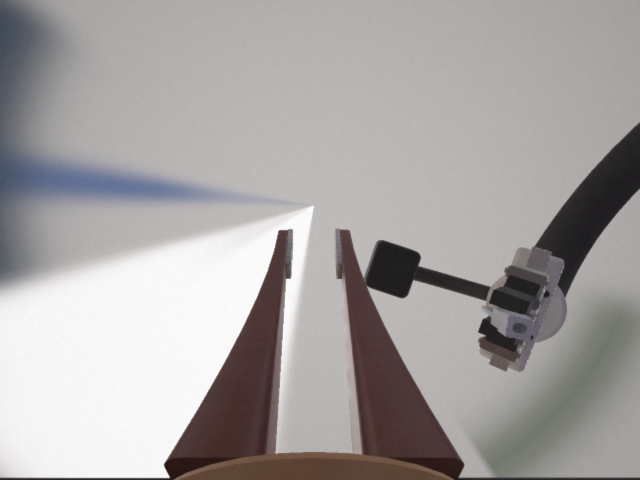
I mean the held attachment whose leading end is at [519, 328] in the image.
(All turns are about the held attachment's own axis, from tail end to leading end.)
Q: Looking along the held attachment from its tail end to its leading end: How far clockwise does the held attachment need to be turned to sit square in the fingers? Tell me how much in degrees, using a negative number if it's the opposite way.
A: -9
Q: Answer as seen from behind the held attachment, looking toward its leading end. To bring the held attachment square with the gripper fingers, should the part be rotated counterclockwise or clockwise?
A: counterclockwise
